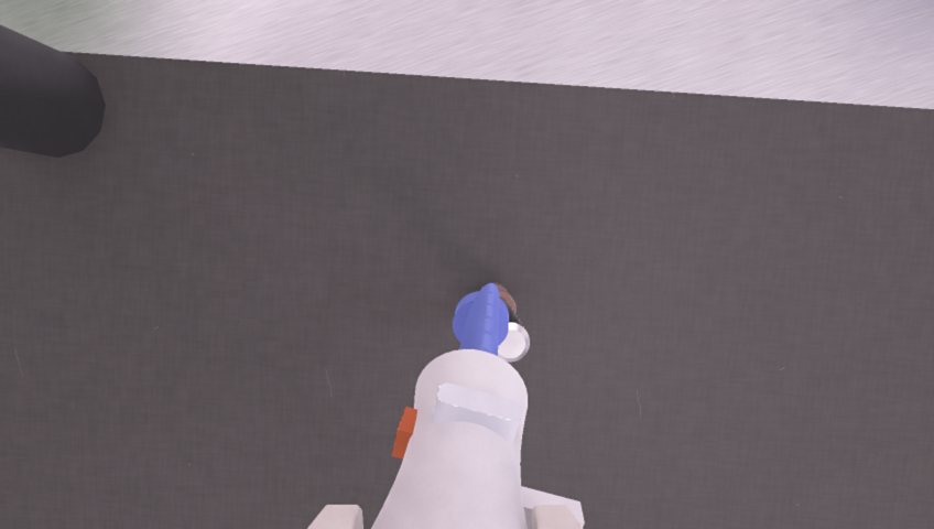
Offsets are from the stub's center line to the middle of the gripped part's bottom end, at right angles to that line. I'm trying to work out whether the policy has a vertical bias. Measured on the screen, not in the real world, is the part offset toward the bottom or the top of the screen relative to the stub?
Top
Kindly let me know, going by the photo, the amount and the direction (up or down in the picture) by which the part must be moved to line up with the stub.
Down, 10.9 mm
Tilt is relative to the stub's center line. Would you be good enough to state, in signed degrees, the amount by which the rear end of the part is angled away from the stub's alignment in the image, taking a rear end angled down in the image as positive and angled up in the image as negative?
+14°
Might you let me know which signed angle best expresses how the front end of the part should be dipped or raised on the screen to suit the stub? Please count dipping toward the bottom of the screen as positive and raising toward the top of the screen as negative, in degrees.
+14°
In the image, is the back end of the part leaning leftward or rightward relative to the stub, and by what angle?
Leftward, 5°
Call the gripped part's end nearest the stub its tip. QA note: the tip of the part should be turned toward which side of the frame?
Left
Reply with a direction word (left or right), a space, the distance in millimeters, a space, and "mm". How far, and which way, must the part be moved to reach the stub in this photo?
right 10.5 mm
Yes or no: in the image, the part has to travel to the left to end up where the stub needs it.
No
